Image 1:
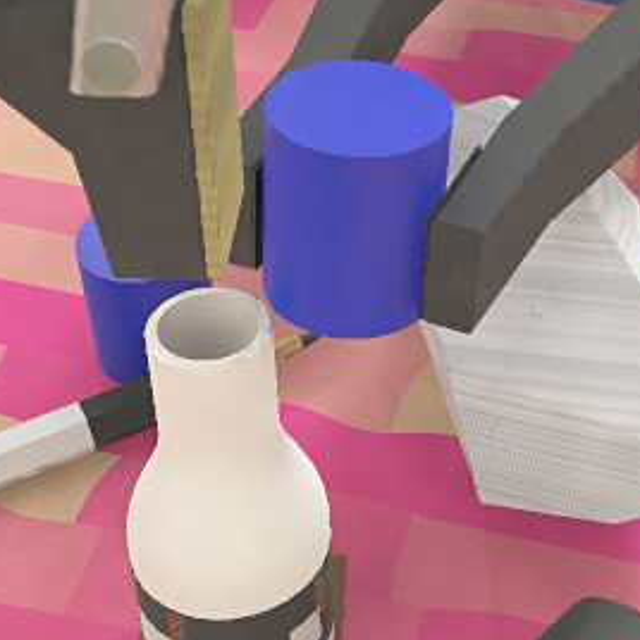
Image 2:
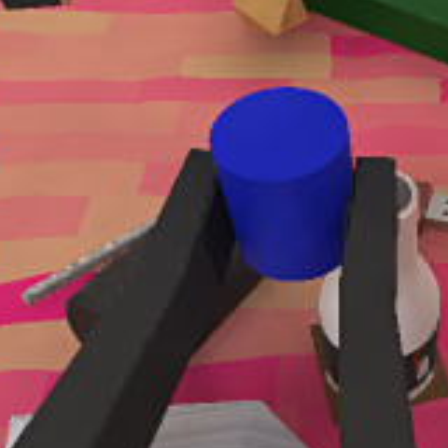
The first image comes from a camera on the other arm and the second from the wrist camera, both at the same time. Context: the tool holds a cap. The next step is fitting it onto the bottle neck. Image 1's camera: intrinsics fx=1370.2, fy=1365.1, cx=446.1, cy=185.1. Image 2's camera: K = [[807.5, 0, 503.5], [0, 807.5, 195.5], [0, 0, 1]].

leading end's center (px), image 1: x=350, y=284
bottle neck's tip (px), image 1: x=208, y=325
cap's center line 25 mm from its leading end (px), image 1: x=358, y=121
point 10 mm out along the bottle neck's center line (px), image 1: x=202, y=263
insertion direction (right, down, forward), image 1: [-0.02, 0.82, 0.58]
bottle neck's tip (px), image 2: x=379, y=193
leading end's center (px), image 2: x=300, y=234
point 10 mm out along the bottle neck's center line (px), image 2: x=379, y=158
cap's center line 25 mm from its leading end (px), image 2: x=281, y=140
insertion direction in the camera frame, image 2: [-0.11, 0.69, 0.71]
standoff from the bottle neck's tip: 0.8 mm
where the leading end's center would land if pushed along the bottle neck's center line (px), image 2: x=300, y=237
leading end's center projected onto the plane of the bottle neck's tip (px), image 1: x=350, y=289
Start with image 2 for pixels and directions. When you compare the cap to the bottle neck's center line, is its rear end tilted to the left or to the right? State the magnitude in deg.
left, 3.1 degrees
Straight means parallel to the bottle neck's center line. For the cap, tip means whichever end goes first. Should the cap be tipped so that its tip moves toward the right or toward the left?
Its tip should move toward the left.
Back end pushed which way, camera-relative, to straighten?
Away from the camera.
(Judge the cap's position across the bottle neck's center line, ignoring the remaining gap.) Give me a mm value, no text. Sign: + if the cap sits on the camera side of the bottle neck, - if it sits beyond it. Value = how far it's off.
10.5
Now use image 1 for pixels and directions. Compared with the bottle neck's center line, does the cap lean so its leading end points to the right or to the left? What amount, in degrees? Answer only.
left, 3.5 degrees
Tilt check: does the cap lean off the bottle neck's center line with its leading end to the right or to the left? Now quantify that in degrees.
left, 3.5 degrees
